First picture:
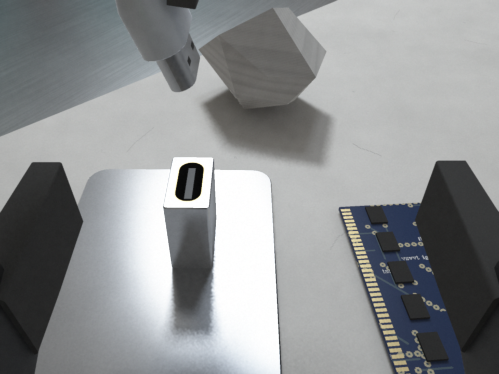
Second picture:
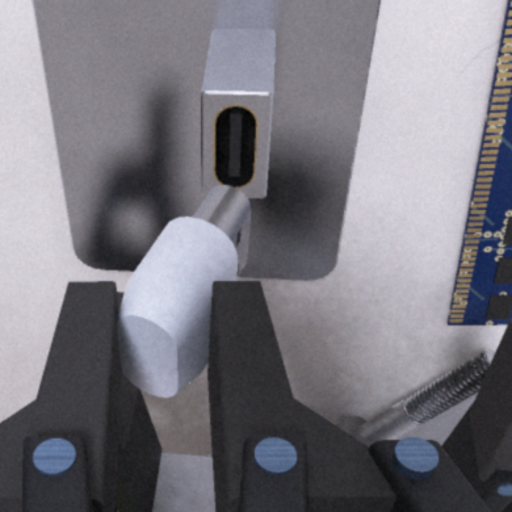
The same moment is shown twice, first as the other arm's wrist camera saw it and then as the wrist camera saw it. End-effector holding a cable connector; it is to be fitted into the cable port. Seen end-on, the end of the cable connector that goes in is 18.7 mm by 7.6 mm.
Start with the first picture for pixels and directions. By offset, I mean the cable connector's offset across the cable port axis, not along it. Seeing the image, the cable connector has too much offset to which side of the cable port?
The right
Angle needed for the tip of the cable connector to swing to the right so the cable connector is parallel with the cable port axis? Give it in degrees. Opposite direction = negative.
-20
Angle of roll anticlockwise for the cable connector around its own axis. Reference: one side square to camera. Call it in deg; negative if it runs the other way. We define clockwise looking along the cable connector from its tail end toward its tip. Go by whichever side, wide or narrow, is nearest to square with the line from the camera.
-20
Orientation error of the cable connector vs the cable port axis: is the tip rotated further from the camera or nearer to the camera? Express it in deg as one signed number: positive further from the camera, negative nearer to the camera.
1
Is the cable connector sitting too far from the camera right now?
Yes
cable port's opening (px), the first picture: (189, 181)
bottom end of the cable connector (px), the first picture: (186, 73)
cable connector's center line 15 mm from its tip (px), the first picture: (162, 25)
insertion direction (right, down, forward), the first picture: [-0.01, 0.76, 0.65]
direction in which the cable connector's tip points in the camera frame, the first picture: [0.32, 0.67, 0.67]
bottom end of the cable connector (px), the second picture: (228, 228)
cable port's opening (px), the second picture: (235, 148)
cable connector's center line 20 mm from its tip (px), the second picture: (177, 310)
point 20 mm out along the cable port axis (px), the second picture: (229, 207)
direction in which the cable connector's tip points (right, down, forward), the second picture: [0.44, -0.70, 0.56]
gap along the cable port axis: 34 mm
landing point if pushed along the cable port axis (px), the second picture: (239, 120)
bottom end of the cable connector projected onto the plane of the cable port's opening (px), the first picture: (193, 168)
